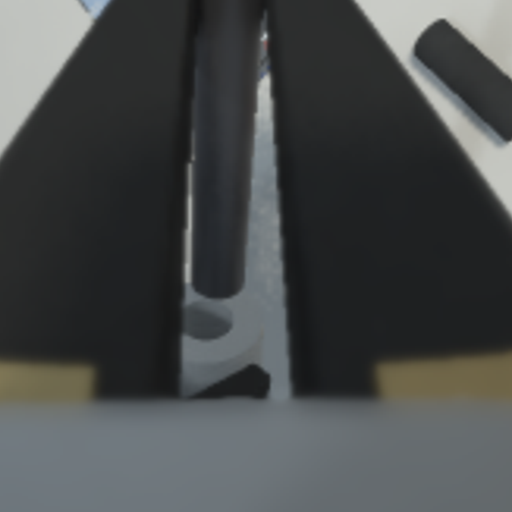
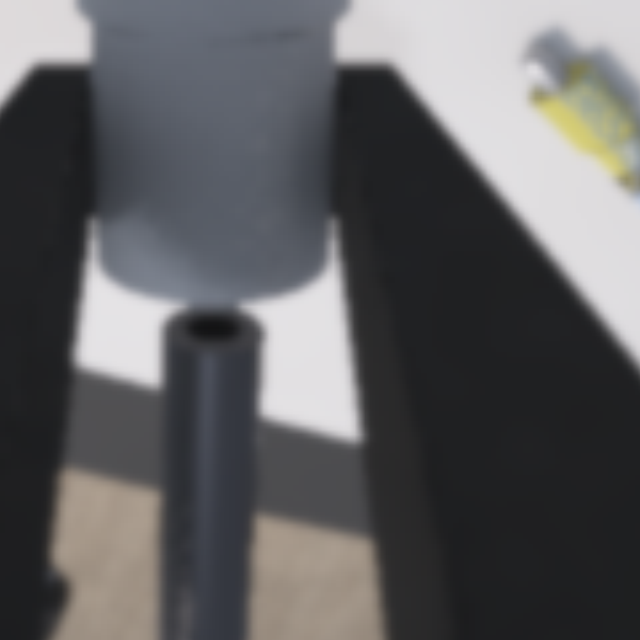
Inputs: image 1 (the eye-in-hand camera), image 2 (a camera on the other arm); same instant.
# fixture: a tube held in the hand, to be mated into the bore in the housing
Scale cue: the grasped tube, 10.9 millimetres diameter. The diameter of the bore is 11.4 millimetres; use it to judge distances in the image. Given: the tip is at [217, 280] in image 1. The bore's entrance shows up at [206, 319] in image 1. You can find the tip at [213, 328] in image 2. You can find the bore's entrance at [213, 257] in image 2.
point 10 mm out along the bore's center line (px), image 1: [204, 286]
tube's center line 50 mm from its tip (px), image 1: [227, 67]
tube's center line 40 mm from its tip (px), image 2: [203, 624]
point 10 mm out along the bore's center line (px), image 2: [213, 346]
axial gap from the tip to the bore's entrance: 9 mm
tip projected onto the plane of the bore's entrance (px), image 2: [213, 244]
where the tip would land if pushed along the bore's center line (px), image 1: [218, 312]
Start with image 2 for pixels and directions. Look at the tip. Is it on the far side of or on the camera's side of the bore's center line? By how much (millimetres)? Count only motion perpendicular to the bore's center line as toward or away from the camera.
far side, 3 mm
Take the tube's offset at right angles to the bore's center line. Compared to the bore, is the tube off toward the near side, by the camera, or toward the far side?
Toward the far side, 3 mm.
